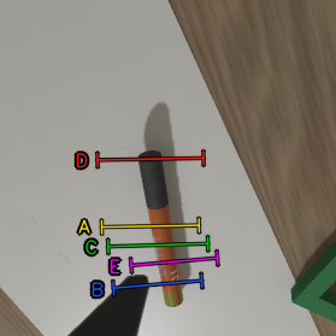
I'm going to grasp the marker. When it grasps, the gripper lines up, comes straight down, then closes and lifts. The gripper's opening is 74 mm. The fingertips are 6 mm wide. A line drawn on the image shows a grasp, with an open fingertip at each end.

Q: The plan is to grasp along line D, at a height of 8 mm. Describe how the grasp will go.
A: It's held firmly, and lifts cleanly.
